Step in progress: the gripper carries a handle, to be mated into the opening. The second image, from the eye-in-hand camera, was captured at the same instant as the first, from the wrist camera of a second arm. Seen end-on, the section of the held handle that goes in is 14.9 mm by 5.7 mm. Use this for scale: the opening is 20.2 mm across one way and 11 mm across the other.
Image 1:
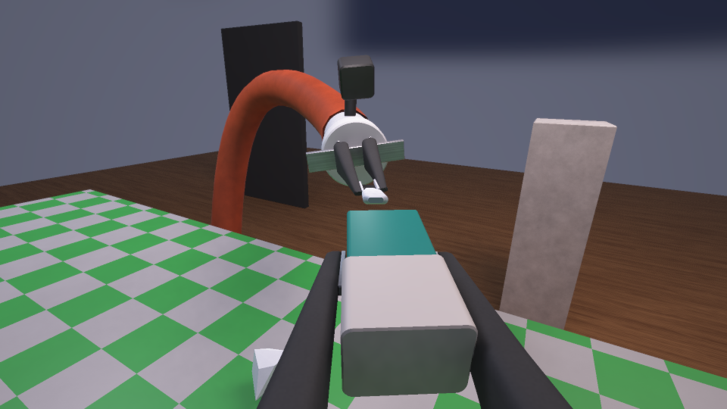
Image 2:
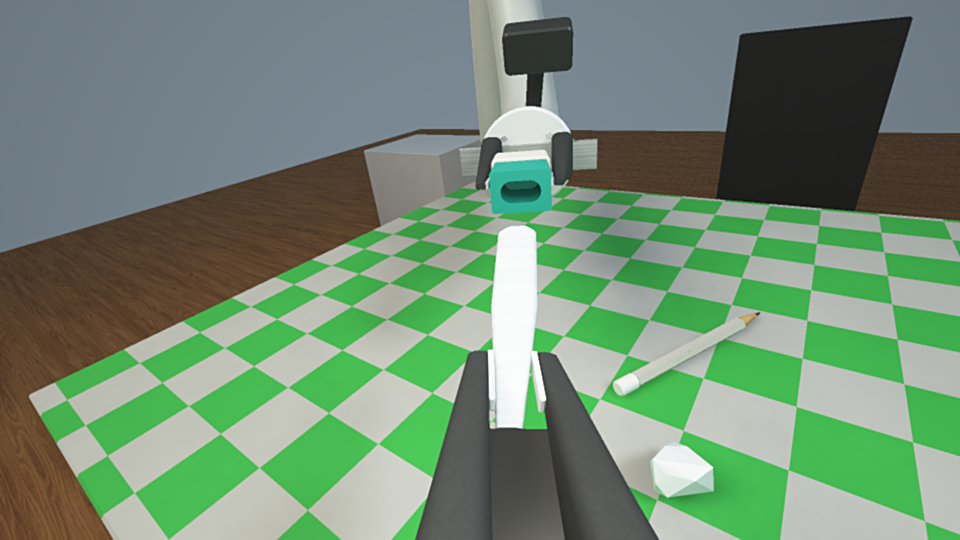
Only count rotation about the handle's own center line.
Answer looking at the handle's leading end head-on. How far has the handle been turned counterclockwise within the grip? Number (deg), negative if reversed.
-9
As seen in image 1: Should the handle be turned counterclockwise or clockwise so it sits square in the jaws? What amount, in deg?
counterclockwise, 9°
